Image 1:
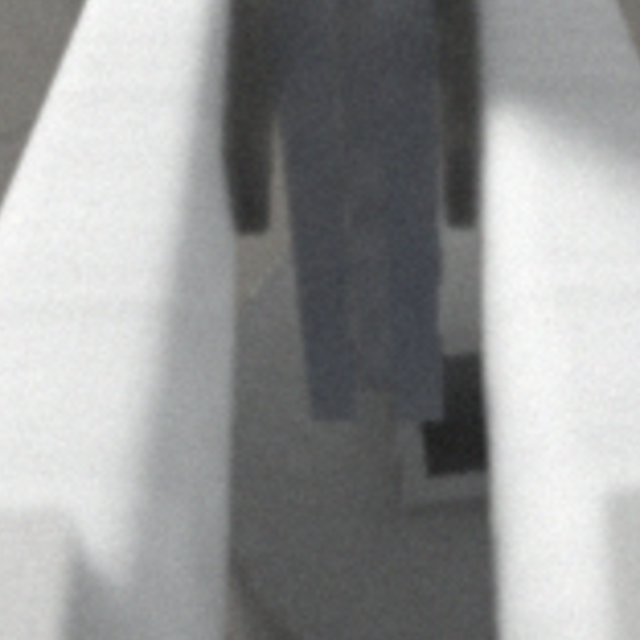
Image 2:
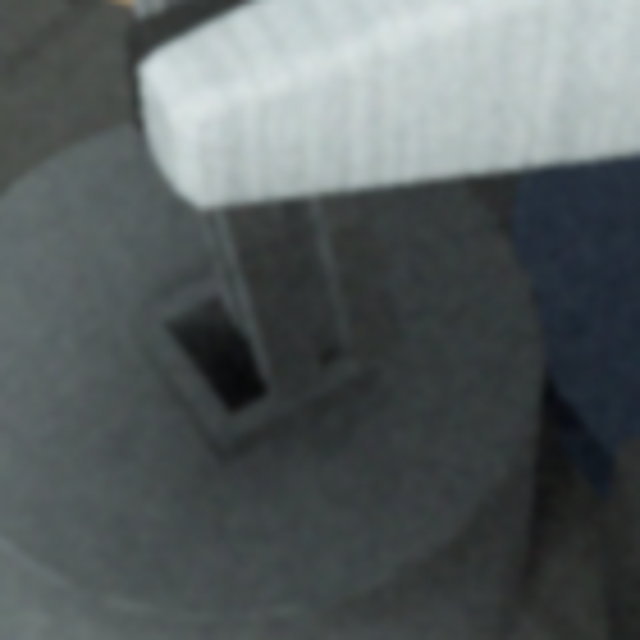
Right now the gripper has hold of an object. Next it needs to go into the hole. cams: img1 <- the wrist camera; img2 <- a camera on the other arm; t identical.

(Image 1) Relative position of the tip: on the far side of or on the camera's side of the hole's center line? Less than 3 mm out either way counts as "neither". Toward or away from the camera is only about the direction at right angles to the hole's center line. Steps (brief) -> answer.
Image 1: tip at (379, 364), hole at (482, 410)
Image 2: tip at (313, 324), hole at (253, 338)
Let g be the gap along the axis, d the offset away from image 1's camera, and s the offset to the right in image 1
s ≈ -8.5 mm
In image 1 it looks 2.6 mm out along the axis: 0.43 g + 0.9 d + 0.06 s = 2.6
In image 2 it looks 0.7 mm out along the axis: 0.59 g - 0.24 d + 0.77 s = 0.7
Solving: g = 11.5 mm, d = -2.0 mm
=> neither
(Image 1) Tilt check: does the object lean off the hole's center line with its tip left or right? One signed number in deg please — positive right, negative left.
+3
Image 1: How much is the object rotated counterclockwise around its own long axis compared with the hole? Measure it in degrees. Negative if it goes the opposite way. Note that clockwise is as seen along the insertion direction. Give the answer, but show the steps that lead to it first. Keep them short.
Across its tip, its midline runs from (314, 365) to (443, 363)
Matched to the hole, that would run from (314, 372) to (443, 356)
So it's rolled about 8° clockwise
=> -8
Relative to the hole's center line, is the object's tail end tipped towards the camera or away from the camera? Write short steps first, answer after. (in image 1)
Tip at (379, 364)
30 mm back along its center line: (363, 104)
If it were straight, that would be at (380, 152)
The difference has a component of 48.8 px away from the camera
At about 12.85 px/mm, that's 48.8 / 12.85 = 3.8 mm
Its tail end leans asin(3.8 / 30) = 7° that way, so its tip points towards the camera
=> Away
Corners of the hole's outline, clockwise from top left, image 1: (411, 359), (534, 345), (554, 462), (427, 478)
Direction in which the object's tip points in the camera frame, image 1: [-0.02, 0.73, 0.69]
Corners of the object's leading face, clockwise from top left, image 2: (224, 301), (346, 245), (403, 348), (279, 405)
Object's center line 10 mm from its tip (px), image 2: (294, 251)
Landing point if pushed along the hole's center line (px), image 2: (316, 412)
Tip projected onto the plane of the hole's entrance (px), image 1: (379, 428)
